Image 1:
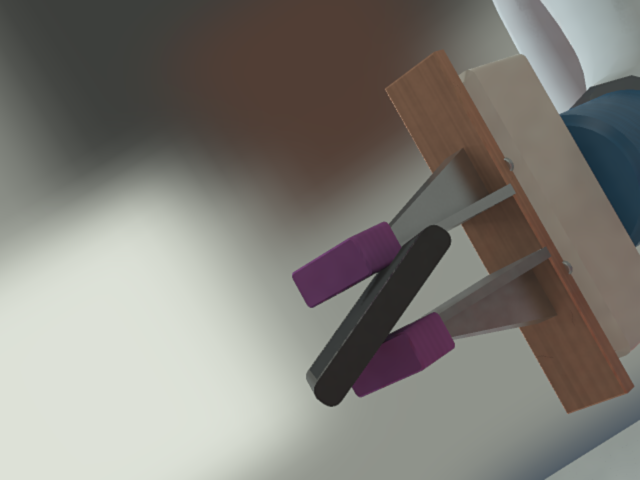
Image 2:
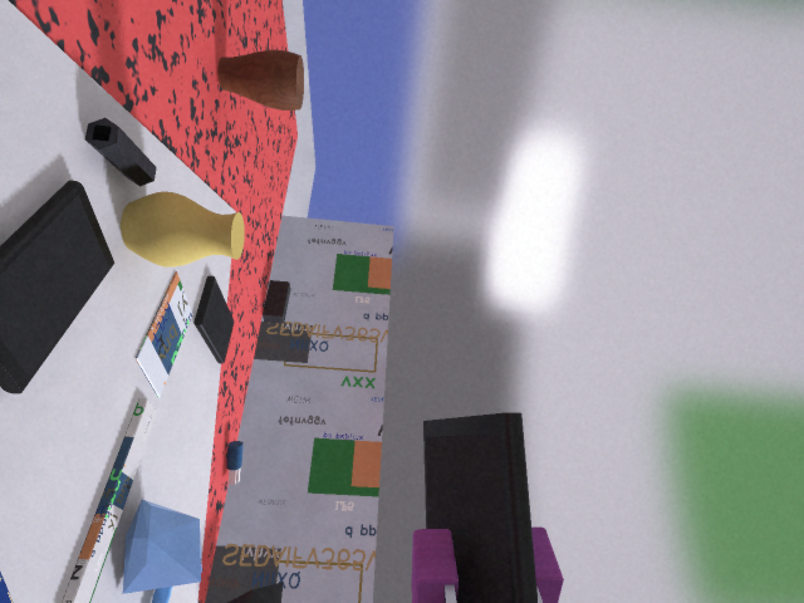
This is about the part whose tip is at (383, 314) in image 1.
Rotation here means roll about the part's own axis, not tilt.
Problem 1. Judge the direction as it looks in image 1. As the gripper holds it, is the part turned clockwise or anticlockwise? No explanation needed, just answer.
anticlockwise
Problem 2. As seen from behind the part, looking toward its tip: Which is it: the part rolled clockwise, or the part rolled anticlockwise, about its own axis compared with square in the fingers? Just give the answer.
clockwise
